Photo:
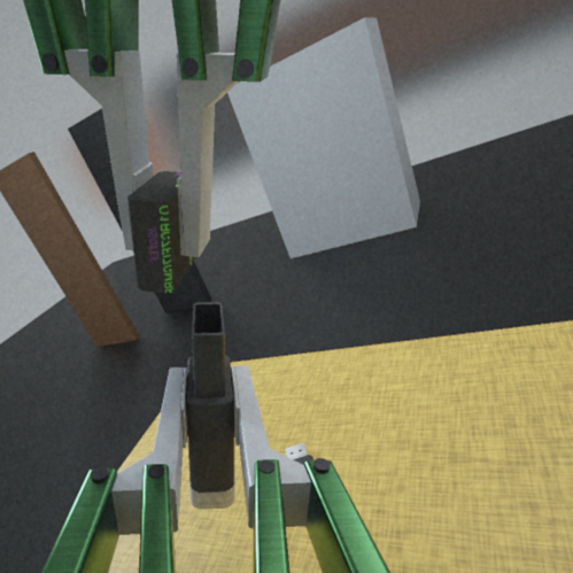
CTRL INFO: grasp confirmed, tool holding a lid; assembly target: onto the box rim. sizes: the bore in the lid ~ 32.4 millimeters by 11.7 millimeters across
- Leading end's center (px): [169, 270]
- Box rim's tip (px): [207, 317]
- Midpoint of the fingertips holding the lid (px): [168, 244]
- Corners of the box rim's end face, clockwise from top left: [193, 302], [221, 302], [225, 334], [191, 335]
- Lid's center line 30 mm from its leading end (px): [164, 191]
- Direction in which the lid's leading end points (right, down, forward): [-0.02, 0.83, 0.55]
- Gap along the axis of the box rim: 1.38 cm
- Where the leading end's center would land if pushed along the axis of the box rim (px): [171, 304]
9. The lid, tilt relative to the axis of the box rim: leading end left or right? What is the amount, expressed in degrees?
Left, 0.3°
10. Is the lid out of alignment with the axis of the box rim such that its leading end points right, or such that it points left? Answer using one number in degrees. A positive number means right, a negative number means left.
-0.3
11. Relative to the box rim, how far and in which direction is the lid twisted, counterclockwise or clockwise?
It's twisted 14.0° clockwise.
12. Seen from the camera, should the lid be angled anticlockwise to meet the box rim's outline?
Yes
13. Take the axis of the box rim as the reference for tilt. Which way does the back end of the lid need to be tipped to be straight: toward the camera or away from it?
The back end needs to be tipped away from the camera.
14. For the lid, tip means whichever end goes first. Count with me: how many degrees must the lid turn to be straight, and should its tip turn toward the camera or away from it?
10.9 degrees, toward the camera.
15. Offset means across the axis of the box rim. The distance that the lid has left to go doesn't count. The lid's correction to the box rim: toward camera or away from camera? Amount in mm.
Toward camera, 15.1 mm.
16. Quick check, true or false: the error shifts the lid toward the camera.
False
